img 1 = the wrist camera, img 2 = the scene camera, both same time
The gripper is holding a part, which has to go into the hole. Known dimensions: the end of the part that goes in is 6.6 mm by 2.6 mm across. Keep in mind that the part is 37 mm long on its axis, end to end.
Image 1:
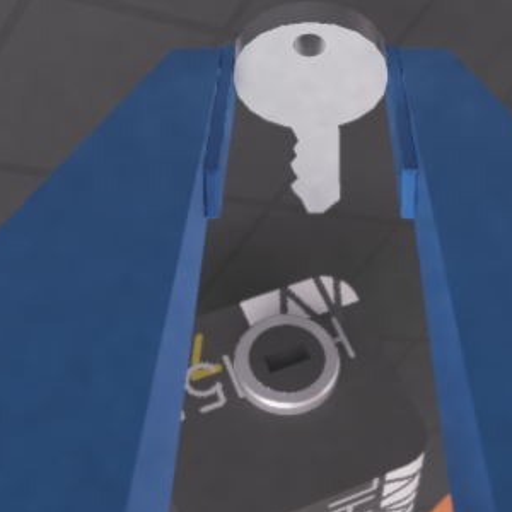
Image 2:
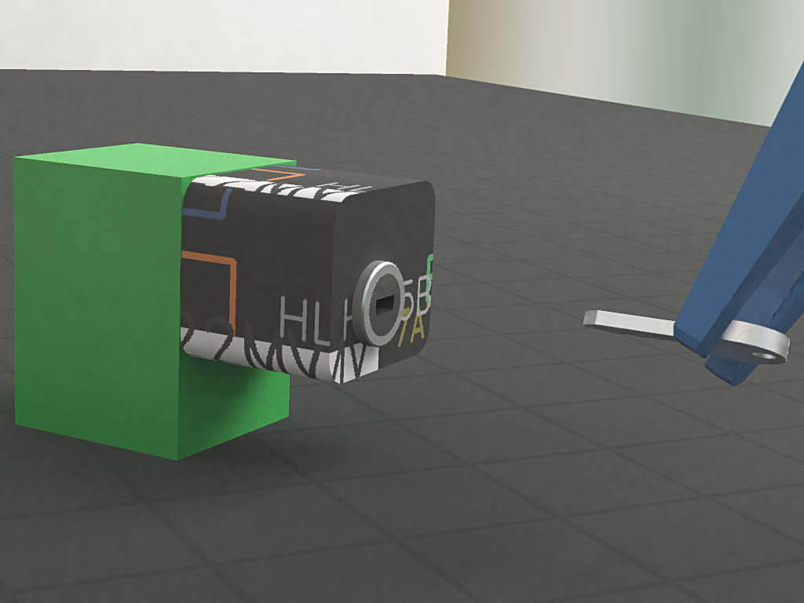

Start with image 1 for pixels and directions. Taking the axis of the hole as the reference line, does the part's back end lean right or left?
left
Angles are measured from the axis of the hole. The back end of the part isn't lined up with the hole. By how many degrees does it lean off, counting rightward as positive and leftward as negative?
-4.1°
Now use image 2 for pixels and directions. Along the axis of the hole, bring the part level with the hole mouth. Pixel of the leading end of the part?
(382,288)
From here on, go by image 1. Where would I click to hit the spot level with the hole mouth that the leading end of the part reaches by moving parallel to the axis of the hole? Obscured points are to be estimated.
(302,373)
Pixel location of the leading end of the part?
(315,204)
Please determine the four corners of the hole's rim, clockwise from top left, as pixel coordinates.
(262,357), (303,342), (311,358), (270,373)
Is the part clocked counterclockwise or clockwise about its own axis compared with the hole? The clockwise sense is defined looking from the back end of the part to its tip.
clockwise
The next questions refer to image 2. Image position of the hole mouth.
(384,305)
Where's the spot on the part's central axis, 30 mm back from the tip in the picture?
(746,342)
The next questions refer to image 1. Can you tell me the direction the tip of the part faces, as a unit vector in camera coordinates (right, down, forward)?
[0.02, 0.74, 0.67]
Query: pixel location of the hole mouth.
(287,358)
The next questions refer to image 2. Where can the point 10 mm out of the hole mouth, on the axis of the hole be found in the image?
(429,311)
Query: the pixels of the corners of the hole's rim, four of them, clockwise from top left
(376,299), (394,294), (393,309), (375,315)
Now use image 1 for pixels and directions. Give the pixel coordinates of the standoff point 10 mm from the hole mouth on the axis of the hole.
(289,323)
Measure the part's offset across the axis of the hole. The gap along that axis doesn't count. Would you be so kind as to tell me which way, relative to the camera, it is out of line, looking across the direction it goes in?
Toward the camera
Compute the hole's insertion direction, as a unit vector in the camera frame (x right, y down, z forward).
[-0.05, 0.75, 0.66]
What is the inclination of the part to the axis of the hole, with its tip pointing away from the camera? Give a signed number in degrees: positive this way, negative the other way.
1.2
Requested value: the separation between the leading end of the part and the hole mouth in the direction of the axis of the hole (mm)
43.4 mm
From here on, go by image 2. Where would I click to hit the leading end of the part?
(585,318)
